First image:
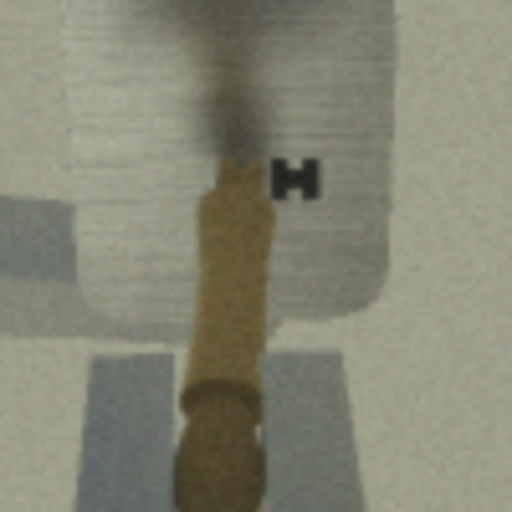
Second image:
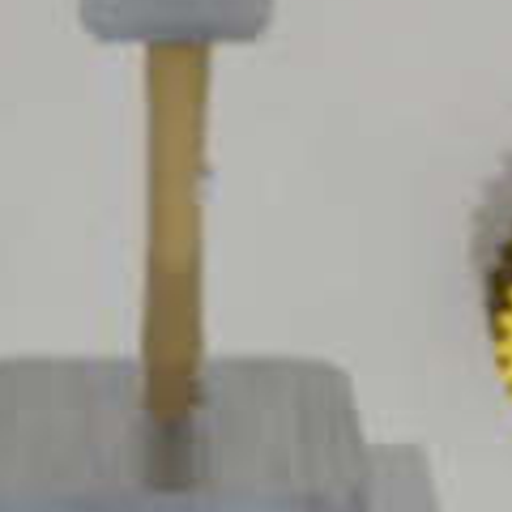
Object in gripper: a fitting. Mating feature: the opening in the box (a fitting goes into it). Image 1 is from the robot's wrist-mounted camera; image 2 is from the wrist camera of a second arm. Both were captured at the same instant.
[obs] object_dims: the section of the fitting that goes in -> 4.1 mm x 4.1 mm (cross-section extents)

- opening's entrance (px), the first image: (295, 179)
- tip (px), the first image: (239, 173)
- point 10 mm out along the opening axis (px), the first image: (299, 239)
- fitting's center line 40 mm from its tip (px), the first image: (220, 454)
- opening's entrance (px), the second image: (180, 393)
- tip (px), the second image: (170, 413)
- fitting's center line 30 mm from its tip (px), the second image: (177, 86)
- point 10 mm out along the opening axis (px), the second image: (181, 290)
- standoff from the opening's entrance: 0.0003 m
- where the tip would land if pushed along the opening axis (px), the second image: (170, 416)
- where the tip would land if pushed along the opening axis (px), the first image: (239, 171)
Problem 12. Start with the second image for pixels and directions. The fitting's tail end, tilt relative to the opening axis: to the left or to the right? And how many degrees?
right, 1°
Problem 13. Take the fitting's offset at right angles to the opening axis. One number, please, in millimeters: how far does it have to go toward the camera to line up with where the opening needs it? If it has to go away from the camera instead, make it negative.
-5.1 mm
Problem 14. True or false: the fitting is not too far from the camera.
True
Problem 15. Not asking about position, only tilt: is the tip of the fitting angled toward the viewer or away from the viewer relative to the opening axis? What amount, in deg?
away, 3°
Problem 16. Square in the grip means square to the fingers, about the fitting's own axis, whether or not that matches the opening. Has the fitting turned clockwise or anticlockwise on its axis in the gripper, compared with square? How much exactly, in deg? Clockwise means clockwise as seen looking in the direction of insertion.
clockwise, 10°
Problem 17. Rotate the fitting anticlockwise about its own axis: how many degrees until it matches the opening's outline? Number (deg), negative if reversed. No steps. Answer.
+10
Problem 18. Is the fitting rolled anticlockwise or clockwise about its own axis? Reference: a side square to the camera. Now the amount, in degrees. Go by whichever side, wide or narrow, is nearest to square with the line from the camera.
Can't tell exactly from this view: somewhere between 25° clockwise and 18° anticlockwise. I'd look again from closer, or from another side.
